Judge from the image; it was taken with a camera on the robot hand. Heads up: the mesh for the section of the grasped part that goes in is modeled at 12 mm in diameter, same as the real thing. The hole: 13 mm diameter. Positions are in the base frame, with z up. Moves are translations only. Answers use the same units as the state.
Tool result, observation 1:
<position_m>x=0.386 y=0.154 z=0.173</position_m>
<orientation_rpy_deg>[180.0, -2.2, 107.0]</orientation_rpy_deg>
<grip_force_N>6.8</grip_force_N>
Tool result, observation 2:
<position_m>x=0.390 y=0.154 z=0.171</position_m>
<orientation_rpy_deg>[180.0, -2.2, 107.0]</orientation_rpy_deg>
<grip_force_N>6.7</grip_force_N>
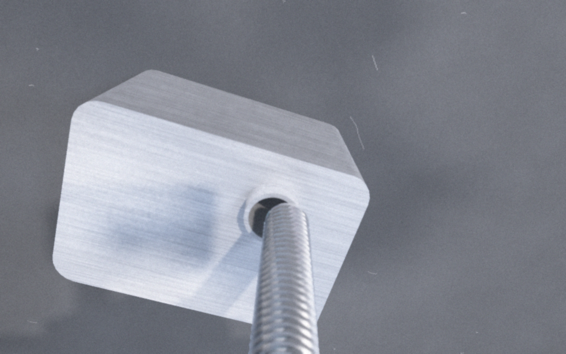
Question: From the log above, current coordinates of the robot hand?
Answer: x=0.390 y=0.154 z=0.171
